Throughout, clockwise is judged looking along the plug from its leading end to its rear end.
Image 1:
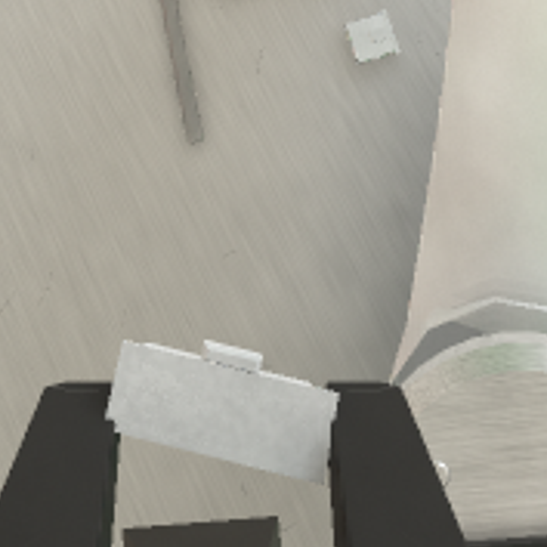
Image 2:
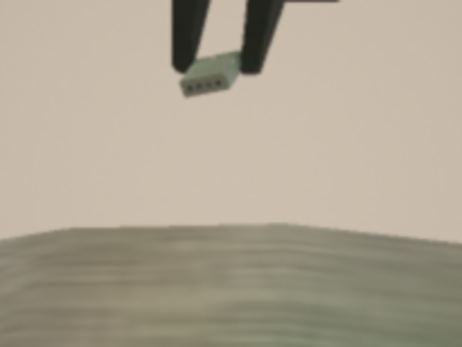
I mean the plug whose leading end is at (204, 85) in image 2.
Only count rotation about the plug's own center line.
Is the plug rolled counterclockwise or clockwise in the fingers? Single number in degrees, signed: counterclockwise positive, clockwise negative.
13
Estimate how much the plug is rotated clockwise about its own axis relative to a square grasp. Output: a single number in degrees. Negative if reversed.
-13
